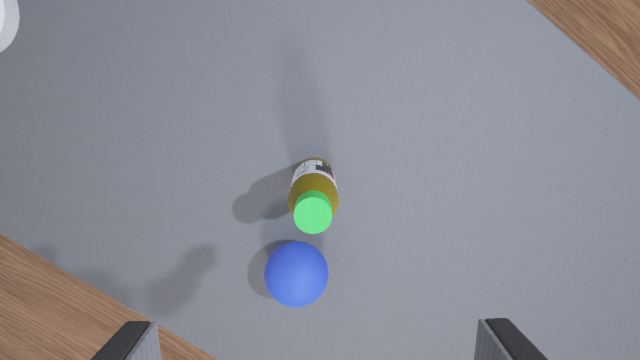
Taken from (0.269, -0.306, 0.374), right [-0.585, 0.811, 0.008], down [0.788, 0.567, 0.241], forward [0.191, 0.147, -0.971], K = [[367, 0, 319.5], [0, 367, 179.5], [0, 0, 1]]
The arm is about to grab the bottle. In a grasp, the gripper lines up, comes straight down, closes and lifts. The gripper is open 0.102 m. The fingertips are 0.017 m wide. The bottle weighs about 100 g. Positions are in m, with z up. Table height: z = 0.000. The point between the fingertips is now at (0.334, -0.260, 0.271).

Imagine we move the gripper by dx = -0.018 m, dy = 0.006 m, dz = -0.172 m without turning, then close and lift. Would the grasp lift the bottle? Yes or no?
No
